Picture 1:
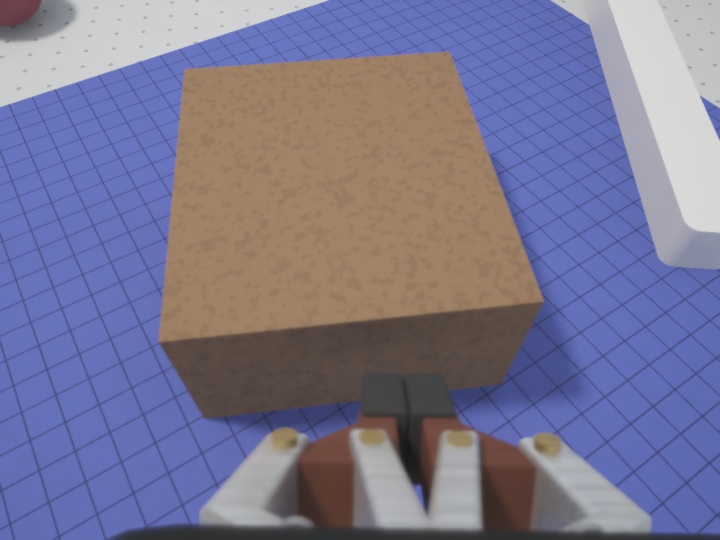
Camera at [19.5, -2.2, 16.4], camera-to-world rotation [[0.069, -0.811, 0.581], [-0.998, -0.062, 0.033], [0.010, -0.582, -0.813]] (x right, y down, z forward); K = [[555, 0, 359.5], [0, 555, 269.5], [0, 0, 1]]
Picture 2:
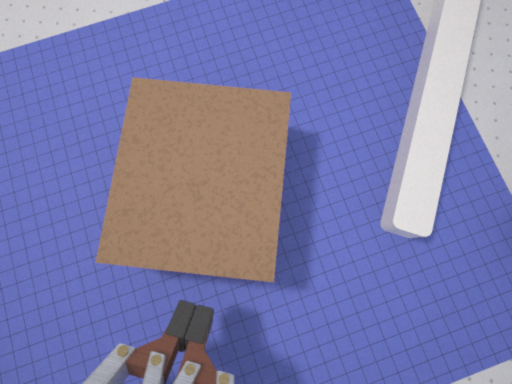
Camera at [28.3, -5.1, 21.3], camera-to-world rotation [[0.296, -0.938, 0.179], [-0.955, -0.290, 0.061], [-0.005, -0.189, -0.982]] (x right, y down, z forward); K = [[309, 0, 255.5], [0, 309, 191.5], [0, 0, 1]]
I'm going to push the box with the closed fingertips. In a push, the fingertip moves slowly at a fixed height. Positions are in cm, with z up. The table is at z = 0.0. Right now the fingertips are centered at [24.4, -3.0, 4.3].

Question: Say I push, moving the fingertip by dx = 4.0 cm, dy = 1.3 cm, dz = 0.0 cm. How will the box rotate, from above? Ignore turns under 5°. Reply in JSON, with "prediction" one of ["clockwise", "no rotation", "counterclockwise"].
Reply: {"prediction": "no rotation"}

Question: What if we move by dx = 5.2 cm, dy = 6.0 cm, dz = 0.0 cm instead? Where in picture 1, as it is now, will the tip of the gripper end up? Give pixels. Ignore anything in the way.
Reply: [199, 217]

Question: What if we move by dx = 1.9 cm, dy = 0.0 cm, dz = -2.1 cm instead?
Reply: [398, 367]

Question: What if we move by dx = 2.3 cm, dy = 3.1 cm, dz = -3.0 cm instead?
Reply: [294, 363]

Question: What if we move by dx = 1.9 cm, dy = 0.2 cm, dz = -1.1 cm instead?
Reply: [393, 353]

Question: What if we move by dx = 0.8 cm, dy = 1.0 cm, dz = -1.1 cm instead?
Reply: [360, 389]

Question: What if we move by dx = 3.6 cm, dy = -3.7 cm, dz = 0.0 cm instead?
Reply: [544, 284]
